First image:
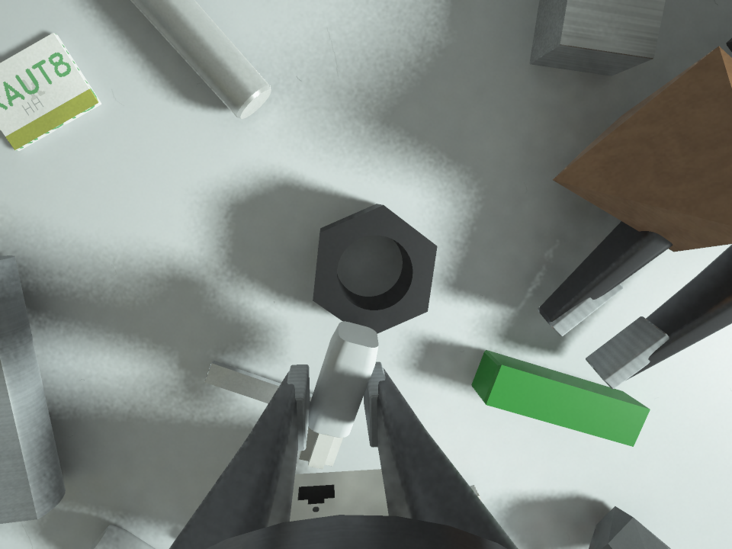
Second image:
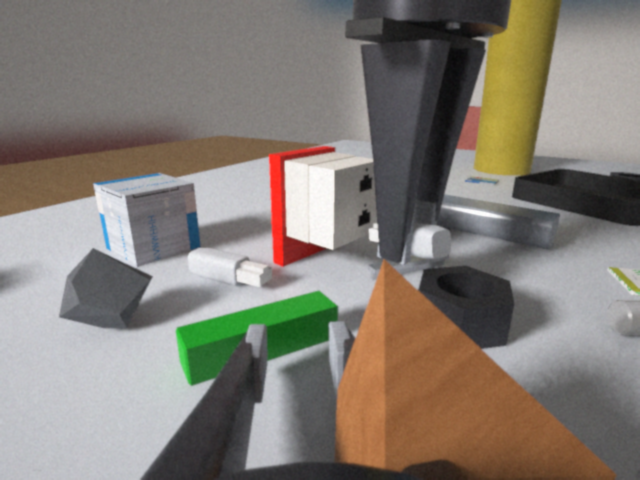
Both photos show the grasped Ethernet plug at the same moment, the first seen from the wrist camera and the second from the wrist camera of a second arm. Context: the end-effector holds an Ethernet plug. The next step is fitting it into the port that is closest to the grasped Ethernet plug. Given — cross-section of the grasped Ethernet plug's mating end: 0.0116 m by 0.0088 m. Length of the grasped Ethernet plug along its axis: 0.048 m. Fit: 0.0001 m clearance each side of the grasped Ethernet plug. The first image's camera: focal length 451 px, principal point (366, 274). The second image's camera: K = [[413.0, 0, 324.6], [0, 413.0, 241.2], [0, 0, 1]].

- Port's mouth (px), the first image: (316, 492)
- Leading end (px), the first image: (316, 456)
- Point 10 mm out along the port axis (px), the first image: (315, 464)
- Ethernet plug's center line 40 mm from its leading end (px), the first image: (350, 356)
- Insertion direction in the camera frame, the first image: [0.01, 0.98, 0.18]
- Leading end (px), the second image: (377, 232)
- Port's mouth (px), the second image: (364, 219)
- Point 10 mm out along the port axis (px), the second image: (378, 222)
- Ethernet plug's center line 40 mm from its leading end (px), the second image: (428, 241)
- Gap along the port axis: 9.3 mm
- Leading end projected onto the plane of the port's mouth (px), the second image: (363, 228)
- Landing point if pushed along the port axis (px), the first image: (317, 481)
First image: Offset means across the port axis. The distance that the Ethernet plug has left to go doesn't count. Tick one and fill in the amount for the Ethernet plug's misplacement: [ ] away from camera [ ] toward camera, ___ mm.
Away from camera, 5.9 mm
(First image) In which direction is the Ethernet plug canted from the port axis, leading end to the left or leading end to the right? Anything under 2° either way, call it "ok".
Left
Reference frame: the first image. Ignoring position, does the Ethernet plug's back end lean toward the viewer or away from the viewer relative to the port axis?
Toward
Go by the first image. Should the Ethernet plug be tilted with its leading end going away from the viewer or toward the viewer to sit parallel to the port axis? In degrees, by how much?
Toward, 12°
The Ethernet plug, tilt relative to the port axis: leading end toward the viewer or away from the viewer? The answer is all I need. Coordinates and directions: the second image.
Away
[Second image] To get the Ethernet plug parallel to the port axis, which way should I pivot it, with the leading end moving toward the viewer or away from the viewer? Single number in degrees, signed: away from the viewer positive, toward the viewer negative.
-20
